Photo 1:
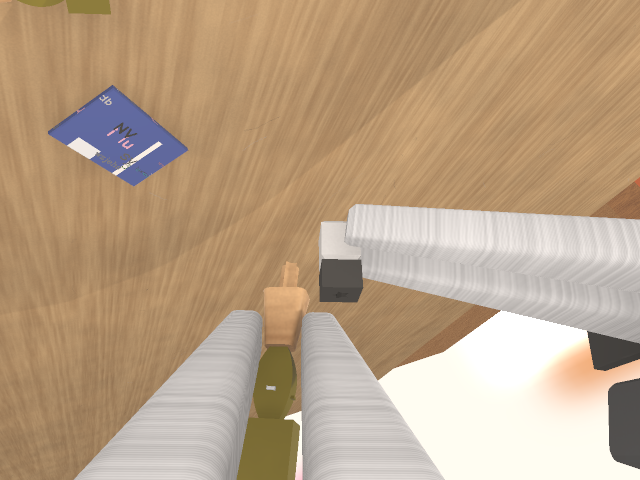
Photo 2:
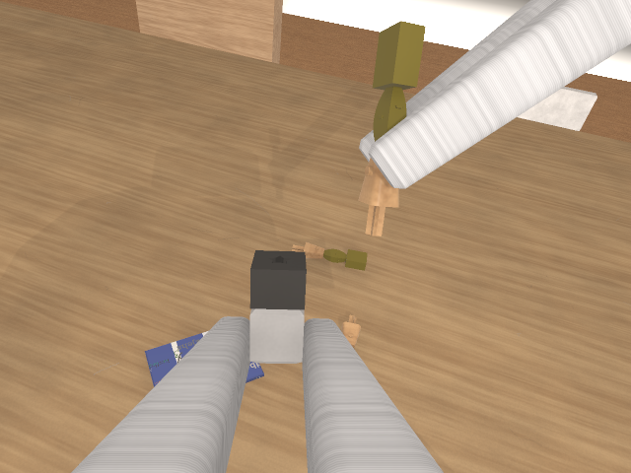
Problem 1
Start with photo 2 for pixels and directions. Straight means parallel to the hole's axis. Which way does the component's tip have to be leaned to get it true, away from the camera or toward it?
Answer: Away

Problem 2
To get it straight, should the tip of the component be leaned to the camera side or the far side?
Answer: Lean it 5.7° to the far side.

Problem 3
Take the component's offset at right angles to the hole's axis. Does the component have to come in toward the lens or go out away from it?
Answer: in

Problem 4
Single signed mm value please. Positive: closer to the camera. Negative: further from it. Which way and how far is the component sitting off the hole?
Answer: -17.8

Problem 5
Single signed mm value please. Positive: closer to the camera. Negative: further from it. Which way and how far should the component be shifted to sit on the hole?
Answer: 17.8

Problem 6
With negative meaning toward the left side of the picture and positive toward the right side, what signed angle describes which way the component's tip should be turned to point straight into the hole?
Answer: +2.8°

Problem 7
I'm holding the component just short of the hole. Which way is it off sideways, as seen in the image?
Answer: Right.

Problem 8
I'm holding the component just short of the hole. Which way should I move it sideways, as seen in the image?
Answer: Left.
